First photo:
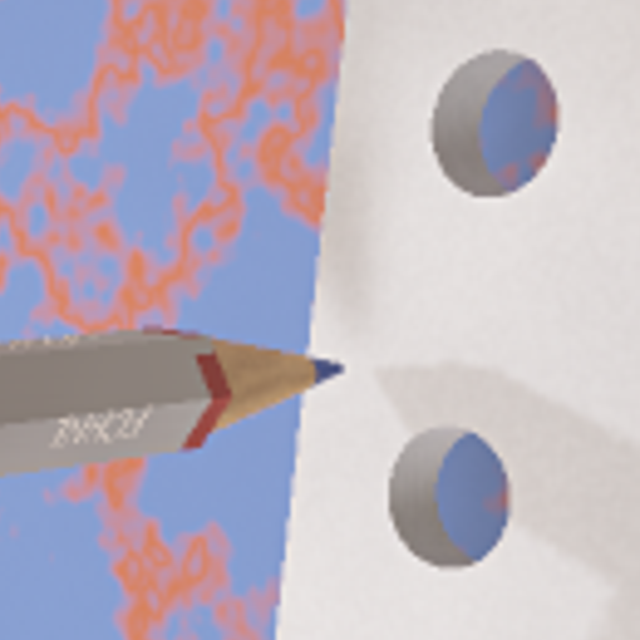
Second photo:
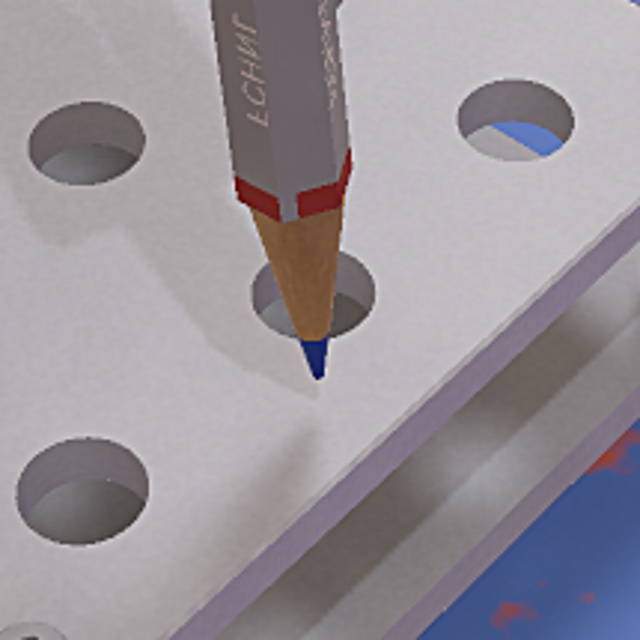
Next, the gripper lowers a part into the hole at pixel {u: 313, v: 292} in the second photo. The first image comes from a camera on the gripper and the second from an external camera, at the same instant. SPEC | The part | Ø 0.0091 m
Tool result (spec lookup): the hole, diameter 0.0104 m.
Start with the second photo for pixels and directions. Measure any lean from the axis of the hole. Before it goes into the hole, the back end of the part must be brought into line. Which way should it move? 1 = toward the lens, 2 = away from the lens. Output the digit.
1
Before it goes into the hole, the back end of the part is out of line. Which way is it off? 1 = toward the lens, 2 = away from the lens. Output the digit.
2
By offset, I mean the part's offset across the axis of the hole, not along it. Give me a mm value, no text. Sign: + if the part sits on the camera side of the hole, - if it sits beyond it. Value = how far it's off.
11.7
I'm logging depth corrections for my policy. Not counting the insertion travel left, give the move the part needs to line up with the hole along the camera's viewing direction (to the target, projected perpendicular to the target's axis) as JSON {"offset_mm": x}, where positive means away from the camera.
{"offset_mm": 11.7}
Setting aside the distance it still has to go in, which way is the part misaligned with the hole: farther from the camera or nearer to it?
Nearer
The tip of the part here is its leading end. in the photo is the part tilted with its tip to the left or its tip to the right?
right
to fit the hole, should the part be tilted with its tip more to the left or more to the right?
left
